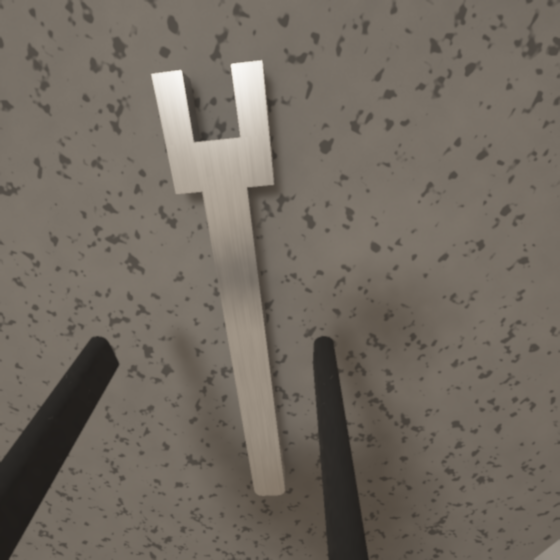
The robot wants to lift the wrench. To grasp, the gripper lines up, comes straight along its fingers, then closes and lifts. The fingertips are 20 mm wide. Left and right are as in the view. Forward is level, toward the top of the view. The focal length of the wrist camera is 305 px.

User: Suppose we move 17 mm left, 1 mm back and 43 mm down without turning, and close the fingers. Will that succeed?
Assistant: Yes.
